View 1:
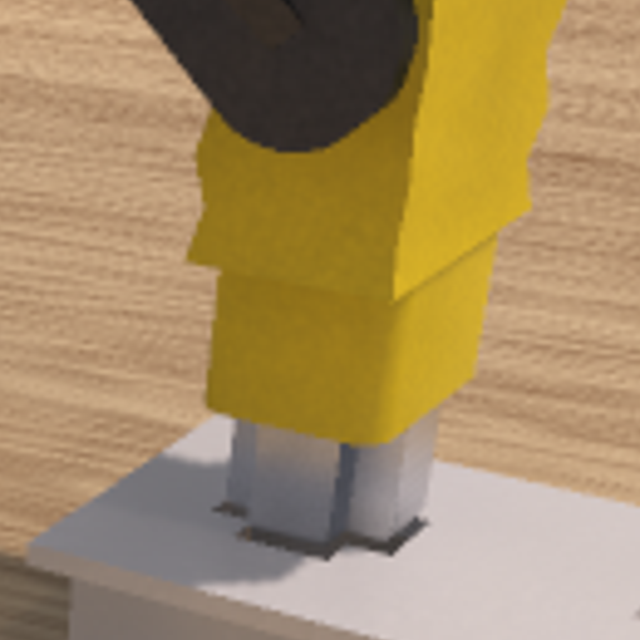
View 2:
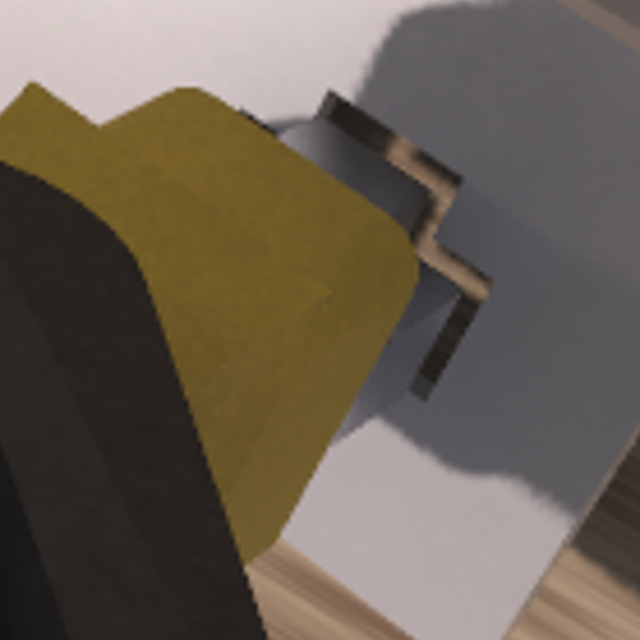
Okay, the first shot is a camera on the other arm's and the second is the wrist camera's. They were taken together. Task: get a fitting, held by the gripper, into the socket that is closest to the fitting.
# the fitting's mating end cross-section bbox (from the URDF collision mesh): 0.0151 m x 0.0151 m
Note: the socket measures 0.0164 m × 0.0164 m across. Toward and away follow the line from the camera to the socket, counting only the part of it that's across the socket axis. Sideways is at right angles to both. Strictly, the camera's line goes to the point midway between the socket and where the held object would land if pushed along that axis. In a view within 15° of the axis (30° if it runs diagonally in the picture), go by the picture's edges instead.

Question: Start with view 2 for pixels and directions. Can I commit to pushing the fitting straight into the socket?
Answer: Yes. It's lined up and straight, so slide it straight in.
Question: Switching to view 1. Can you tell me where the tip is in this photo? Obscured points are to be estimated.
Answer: (323, 508)
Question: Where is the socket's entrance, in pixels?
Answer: (320, 515)
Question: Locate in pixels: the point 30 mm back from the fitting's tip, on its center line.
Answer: (372, 160)
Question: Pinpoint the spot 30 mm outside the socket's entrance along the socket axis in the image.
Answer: (368, 169)
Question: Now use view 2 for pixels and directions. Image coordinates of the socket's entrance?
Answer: (332, 253)
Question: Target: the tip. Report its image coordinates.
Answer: (323, 258)
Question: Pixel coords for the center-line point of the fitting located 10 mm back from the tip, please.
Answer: (224, 320)
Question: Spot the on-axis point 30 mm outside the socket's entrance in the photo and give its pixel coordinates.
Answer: (8, 454)
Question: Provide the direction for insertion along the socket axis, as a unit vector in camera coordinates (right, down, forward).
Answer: [0.67, -0.32, 0.66]
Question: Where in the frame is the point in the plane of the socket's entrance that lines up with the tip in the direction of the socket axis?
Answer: (329, 254)
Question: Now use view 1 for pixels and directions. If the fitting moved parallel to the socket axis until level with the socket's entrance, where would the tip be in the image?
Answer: (322, 515)
